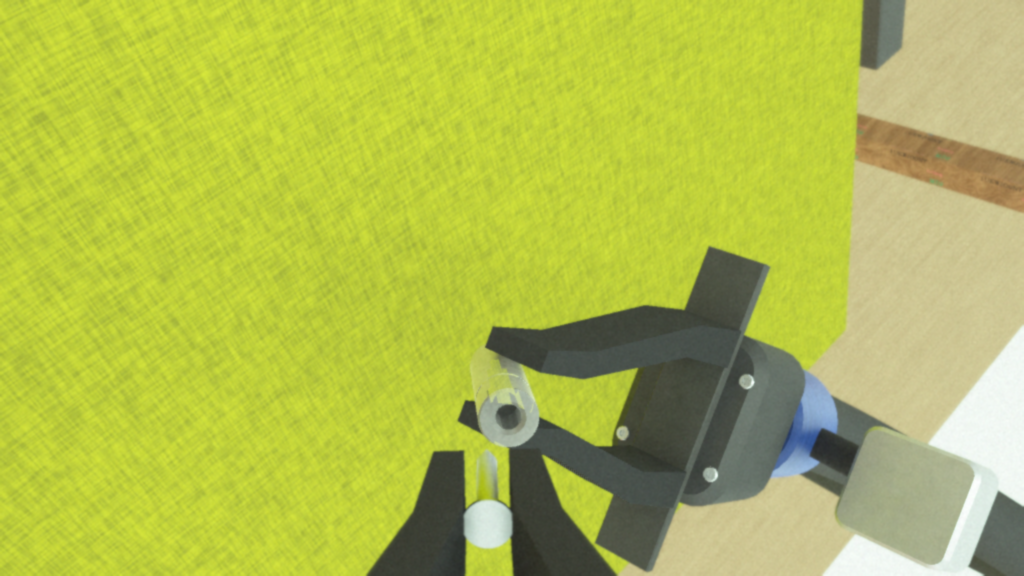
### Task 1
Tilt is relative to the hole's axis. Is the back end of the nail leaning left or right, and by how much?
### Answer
Left, 3°

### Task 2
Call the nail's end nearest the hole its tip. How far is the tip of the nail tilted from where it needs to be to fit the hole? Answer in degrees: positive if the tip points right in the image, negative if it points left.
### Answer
+3°

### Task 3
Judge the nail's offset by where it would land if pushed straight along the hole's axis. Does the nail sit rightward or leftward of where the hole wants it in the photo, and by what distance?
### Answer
Leftward, 5.8 mm

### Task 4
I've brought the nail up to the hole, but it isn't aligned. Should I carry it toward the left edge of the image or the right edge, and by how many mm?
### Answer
The right edge, 5.8 mm

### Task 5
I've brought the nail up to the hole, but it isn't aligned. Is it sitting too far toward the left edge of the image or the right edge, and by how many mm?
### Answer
The left edge, 5.8 mm

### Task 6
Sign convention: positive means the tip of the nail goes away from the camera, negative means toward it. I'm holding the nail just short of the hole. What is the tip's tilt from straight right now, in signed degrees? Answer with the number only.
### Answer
-2

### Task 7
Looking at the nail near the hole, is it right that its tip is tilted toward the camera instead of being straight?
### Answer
Yes

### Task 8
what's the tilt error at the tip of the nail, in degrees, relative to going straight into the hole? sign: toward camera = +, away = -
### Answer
+2°

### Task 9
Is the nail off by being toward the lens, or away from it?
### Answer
Away from the lens, 1.9 mm.

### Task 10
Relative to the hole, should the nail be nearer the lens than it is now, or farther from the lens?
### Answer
Nearer
